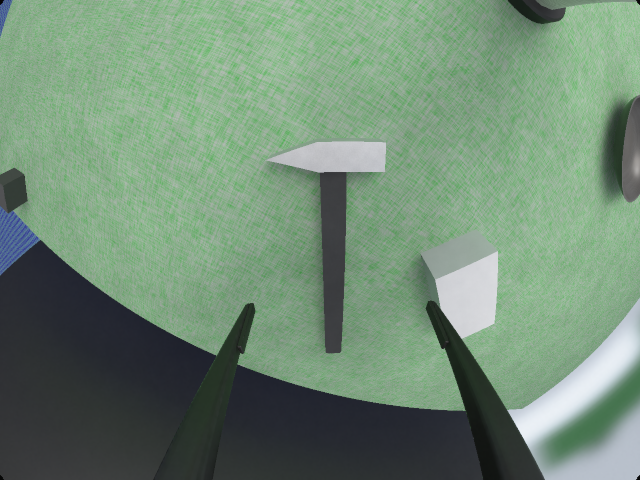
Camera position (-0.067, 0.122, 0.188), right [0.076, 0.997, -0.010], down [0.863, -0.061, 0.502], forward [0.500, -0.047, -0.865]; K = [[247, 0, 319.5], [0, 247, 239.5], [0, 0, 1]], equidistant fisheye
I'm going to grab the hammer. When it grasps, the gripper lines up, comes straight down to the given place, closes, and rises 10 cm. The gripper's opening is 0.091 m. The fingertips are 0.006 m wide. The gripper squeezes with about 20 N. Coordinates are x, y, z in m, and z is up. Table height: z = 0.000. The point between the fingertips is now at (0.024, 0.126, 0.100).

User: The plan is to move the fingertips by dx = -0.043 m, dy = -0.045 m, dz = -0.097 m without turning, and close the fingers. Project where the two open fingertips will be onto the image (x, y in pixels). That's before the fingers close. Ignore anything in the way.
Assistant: (221, 180) and (333, 176)

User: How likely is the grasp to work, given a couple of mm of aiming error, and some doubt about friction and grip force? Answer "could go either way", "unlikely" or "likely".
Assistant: unlikely

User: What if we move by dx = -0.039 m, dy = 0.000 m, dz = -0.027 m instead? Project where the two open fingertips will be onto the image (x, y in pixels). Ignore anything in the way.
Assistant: (250, 215) and (421, 215)

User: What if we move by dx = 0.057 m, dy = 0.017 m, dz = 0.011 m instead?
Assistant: (299, 378) and (434, 369)

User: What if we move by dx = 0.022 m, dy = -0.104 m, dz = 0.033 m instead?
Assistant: (113, 355) and (233, 384)

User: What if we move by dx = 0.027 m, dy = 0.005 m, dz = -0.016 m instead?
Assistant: (277, 318) and (418, 315)
